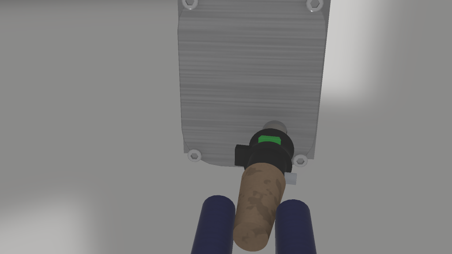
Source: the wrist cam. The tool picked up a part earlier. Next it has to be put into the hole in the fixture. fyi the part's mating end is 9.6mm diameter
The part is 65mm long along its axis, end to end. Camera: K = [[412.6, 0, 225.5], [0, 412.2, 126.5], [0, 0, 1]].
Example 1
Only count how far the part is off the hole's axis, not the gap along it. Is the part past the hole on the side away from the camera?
No

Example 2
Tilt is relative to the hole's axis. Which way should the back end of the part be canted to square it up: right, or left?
It should be canted right.

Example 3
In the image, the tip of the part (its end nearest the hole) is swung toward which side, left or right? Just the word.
right

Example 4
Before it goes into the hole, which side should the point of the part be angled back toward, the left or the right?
It should be angled back toward the left.
